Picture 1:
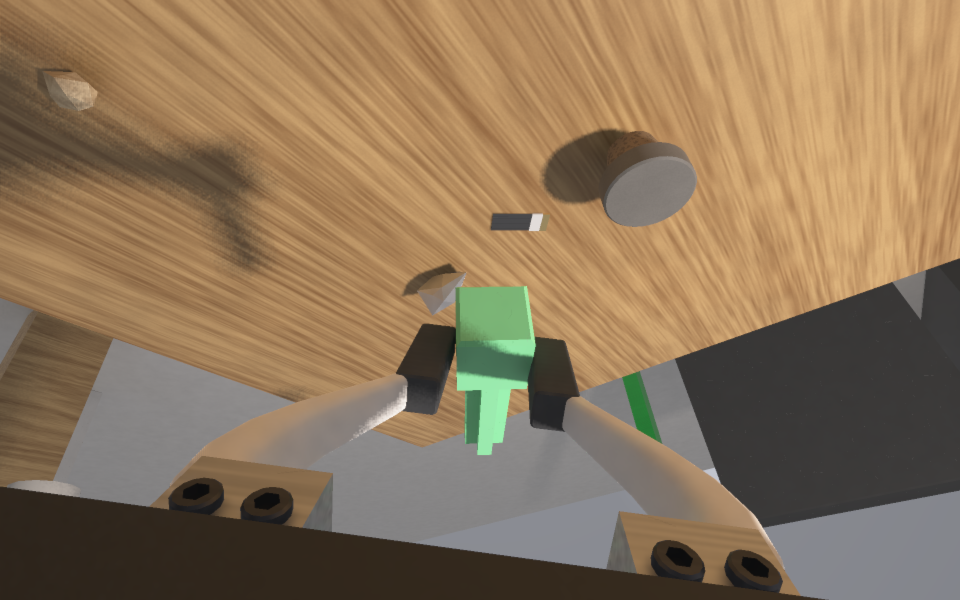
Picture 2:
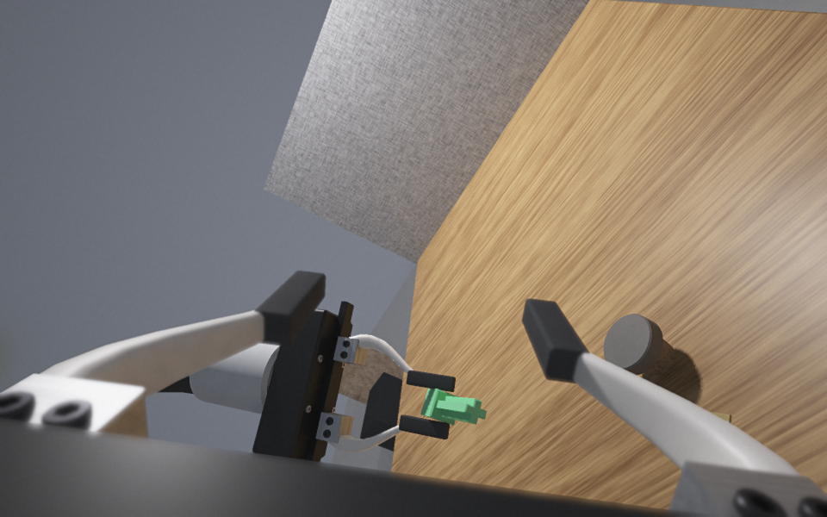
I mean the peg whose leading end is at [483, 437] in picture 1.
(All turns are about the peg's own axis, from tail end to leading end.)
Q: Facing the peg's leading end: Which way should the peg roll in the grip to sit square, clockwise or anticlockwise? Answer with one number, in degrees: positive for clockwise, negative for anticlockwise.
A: -9
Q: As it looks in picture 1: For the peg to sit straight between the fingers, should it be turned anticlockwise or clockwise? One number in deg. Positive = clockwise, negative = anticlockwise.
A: +9
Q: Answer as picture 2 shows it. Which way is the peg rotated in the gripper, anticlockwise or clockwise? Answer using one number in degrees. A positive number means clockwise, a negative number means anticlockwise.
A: +9
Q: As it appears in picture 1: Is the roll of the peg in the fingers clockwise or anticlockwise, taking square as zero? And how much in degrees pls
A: 9 degrees anticlockwise
